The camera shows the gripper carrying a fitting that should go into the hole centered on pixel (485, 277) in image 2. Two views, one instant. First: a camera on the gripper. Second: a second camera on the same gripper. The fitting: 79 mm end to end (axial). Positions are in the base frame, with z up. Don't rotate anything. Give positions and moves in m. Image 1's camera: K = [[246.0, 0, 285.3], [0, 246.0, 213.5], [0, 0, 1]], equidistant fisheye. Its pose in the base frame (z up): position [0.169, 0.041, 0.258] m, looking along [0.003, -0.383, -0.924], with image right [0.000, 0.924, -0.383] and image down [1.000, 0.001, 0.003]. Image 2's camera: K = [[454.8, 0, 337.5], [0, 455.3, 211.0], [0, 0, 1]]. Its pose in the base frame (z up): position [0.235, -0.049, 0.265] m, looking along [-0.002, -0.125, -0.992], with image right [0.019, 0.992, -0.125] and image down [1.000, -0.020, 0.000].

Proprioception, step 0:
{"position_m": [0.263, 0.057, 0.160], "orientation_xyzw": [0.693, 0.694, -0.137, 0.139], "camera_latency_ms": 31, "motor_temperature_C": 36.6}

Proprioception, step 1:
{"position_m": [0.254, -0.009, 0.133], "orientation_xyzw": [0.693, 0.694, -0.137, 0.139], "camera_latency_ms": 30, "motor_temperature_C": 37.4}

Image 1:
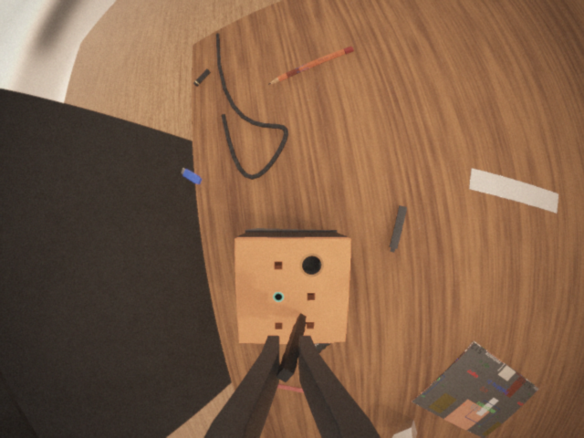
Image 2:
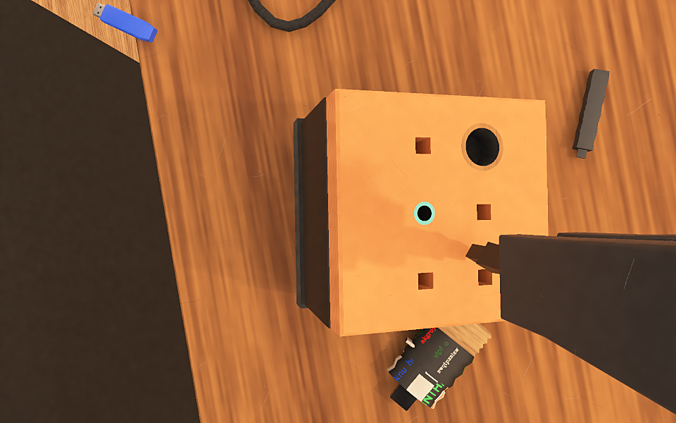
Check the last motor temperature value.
37.4 C
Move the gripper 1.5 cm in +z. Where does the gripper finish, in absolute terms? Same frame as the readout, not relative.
[0.254, -0.009, 0.148]
